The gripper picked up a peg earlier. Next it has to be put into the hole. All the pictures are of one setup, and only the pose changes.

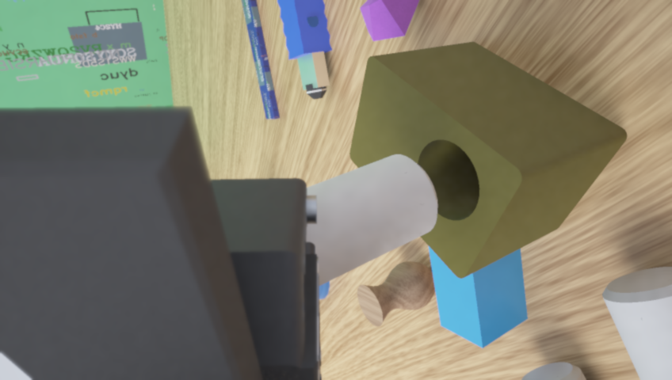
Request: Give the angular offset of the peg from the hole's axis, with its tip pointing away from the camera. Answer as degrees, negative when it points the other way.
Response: -4

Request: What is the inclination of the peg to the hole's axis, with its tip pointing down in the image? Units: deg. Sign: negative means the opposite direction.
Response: -3

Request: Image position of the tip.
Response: x=413, y=192

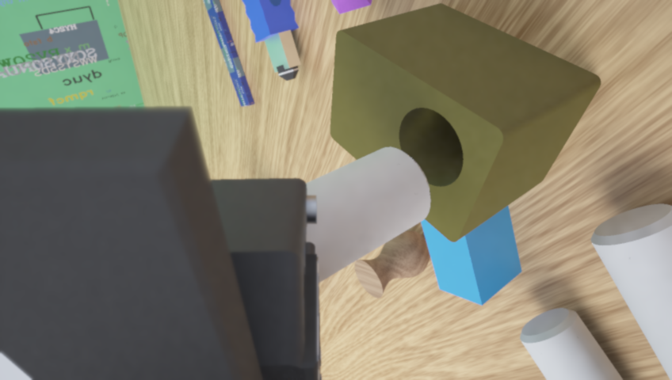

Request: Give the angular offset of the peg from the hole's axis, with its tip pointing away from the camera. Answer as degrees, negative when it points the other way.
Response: -1

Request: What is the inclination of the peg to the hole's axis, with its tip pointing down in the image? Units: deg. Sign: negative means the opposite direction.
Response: 1

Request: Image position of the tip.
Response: x=404, y=183

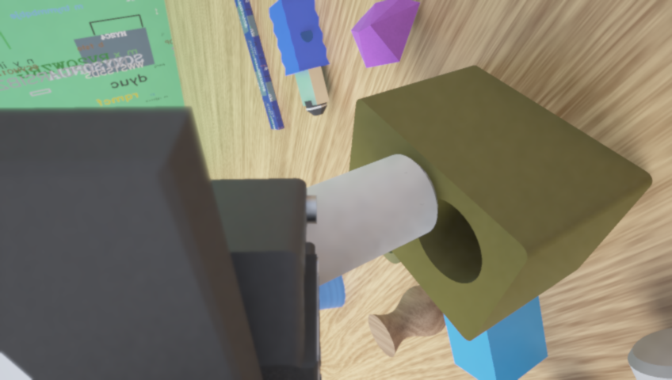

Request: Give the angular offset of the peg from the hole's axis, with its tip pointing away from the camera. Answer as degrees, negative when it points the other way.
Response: 0

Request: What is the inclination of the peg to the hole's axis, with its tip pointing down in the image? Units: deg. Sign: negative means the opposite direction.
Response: 0

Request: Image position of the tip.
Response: x=413, y=192
